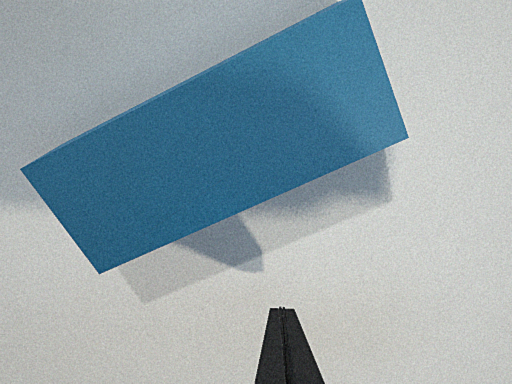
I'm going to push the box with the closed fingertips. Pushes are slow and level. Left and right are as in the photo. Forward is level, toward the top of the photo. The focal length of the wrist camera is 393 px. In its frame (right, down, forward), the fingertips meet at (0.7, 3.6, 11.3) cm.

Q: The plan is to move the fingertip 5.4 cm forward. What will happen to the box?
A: It slides, and turns counterclockwise by about 20° (seen from above).

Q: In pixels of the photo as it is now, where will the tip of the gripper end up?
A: (285, 130)

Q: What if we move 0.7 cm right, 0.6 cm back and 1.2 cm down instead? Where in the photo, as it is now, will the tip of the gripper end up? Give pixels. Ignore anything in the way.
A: (301, 306)

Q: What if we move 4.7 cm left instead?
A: (118, 315)

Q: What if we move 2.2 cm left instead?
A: (206, 315)
